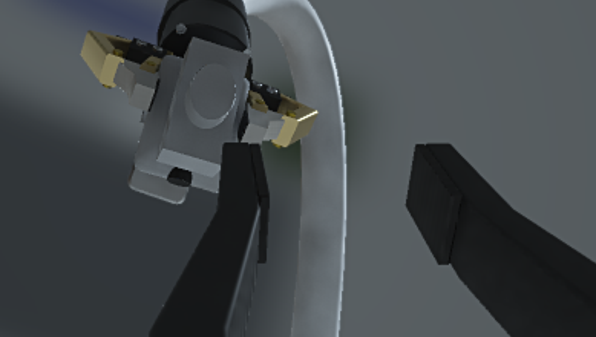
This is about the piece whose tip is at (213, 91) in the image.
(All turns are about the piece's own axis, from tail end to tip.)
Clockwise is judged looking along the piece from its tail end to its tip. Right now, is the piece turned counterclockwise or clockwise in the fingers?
Clockwise

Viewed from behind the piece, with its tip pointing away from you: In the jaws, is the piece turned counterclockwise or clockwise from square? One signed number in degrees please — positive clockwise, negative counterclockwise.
+3
